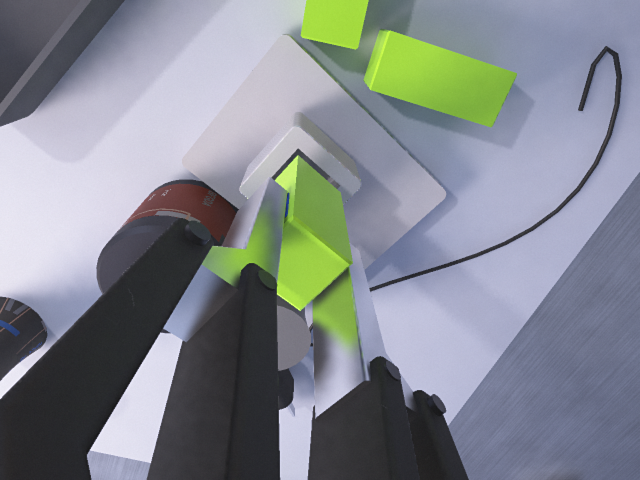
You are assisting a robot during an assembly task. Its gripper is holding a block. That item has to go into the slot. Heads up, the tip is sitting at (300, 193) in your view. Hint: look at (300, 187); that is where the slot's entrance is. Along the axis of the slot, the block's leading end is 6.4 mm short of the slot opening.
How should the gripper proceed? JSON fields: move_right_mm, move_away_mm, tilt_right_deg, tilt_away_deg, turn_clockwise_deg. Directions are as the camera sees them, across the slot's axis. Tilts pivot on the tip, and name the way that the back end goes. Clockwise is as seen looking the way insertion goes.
{"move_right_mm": -0.1, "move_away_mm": -0.1, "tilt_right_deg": 0, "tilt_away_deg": 0, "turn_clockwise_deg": 0}
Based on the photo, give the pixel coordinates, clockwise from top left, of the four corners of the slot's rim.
(298, 148), (340, 185), (302, 223), (260, 189)
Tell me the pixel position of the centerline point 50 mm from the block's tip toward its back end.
(297, 256)
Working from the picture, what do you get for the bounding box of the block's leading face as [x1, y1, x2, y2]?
[263, 157, 338, 227]
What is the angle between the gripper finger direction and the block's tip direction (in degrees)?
0 degrees
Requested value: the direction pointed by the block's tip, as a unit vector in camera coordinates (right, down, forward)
[-0.02, -0.47, 0.88]
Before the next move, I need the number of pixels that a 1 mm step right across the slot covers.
2.4
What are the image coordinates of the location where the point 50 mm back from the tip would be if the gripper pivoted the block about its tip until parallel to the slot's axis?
(298, 256)
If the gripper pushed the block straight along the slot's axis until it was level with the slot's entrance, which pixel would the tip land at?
(300, 187)
